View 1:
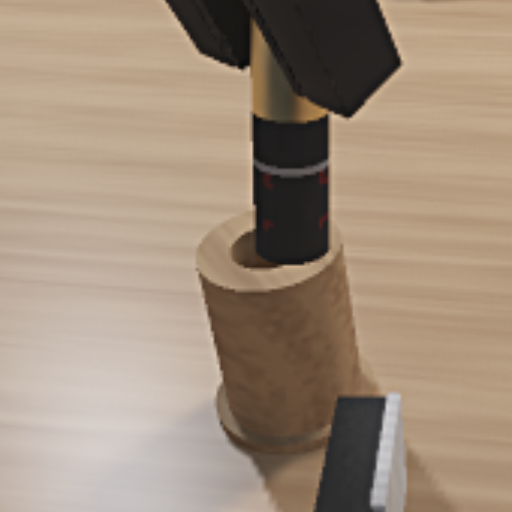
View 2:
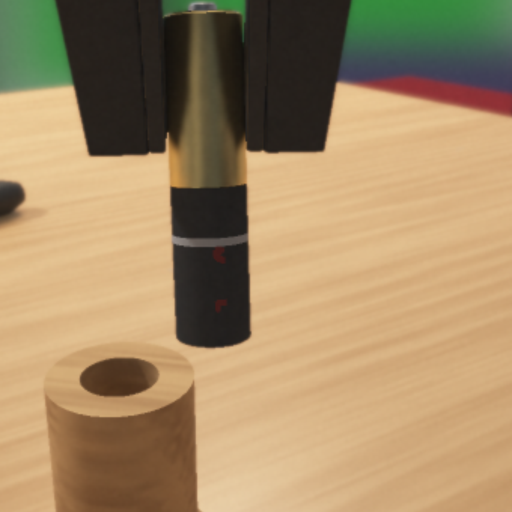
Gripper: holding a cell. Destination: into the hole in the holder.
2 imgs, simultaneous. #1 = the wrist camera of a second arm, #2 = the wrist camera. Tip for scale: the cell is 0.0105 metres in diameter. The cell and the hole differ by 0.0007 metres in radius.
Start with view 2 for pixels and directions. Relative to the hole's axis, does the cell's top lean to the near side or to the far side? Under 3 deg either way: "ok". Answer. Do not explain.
far side
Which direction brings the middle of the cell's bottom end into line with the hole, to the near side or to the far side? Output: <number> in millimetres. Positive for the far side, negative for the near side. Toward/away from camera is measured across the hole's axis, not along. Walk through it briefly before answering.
View 2: tip at (213, 338), hole at (119, 376)
View 1: tip at (292, 249), hole at (269, 246)
Let g be the gap along the axis, d the offset away from view 2's camera, and s the offset to the right in view 2
s ≈ 13.8 mm
In view 2 it looks 4.2 mm out along the axis: 0.87 g + 0.49 d - 0.03 s = 4.2
In view 1 it looks 3.1 mm across the axis (right is positive): 0.8 d + 0.6 s = 3.1
Solving: g = 9.0 mm, d = -6.5 mm
Answer: 6.5
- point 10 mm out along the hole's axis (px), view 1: (259, 193)
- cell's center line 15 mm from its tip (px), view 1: (291, 153)
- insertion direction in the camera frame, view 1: [0.04, 0.83, 0.55]
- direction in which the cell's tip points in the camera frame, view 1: [-0.07, 0.90, 0.42]
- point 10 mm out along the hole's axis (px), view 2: (115, 315)
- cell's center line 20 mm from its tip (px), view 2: (208, 195)
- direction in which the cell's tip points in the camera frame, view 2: [0.04, 0.99, 0.16]
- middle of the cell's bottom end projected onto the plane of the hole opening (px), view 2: (214, 394)
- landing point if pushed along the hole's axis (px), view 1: (301, 299)
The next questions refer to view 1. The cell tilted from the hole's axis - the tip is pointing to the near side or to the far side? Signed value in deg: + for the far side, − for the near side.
-7
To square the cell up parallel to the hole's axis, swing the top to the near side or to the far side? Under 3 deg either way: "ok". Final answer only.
near side
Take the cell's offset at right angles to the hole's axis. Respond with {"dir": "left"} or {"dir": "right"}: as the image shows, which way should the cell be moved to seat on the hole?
{"dir": "left"}
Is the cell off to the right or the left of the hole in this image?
The right
